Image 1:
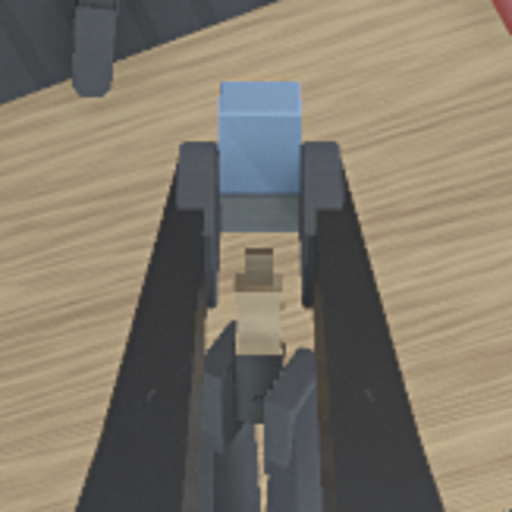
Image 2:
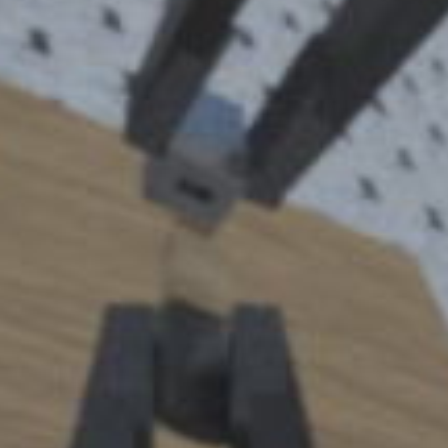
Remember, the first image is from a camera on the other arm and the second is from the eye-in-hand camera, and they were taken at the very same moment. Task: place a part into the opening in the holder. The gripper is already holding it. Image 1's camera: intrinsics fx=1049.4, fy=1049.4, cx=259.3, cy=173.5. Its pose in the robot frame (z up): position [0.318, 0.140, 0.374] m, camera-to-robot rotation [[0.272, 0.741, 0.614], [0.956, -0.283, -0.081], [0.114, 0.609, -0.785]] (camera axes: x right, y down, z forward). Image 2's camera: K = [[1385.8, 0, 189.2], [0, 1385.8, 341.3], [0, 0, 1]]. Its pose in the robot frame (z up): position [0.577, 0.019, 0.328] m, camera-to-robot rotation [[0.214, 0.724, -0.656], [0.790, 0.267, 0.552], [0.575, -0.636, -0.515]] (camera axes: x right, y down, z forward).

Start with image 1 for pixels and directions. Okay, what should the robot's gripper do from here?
It's lined up and straight, so guide it straight in.

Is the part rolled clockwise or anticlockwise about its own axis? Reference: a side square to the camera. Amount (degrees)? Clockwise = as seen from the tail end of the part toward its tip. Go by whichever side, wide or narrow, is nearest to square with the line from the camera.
Can't tell exactly from this view: somewhere between 23° clockwise and 16° anticlockwise. I'd look again from closer, or from another side.

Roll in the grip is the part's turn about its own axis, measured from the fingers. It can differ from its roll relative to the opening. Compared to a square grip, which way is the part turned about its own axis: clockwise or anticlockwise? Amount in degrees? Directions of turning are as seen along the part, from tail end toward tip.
Unclear from this view: probably between 41° clockwise and 10° clockwise. I'd look again from closer, or from another side.
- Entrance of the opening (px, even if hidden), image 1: [259, 216]
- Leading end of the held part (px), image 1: [258, 251]
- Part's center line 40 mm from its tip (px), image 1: [258, 405]
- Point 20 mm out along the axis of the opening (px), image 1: [259, 302]
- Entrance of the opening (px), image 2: [194, 192]
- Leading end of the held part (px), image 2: [193, 220]
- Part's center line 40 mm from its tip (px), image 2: [192, 410]
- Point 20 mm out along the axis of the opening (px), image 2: [193, 273]
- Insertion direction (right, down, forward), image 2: [0.01, -0.62, 0.79]
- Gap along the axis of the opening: 8 mm
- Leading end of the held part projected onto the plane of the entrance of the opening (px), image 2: [193, 191]
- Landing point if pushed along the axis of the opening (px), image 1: [258, 217]
